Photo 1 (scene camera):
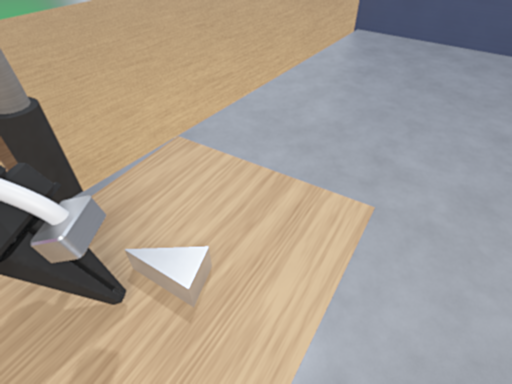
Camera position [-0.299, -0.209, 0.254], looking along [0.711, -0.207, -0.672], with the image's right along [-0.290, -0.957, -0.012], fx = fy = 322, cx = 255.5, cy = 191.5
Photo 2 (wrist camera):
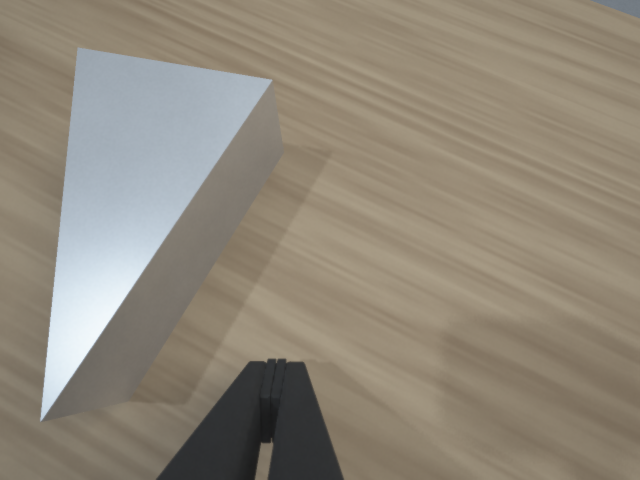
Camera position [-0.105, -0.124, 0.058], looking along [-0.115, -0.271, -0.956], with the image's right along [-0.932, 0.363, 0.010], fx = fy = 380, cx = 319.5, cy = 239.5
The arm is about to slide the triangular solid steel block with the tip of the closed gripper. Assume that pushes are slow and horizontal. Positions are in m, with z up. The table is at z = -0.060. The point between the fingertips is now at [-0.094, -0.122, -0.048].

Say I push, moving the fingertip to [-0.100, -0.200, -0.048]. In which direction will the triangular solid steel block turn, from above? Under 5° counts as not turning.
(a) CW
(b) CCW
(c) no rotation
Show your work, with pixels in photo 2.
The push goes from [277, 379] to [214, 128].
In photo 2, it goes mostly up.
The center of mass is at [166, 192]. Projected to the push's height, it's at [173, 200].
The push's line passes right of the center of mass.
Pushing up, right of the center of mass, turns it counterclockwise.
Answer: b

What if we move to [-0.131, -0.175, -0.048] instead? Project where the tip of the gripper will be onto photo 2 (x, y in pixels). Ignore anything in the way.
[335, 164]

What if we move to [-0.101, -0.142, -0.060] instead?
[282, 303]

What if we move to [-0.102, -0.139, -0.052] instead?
[288, 309]

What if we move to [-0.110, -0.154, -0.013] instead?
[283, 199]
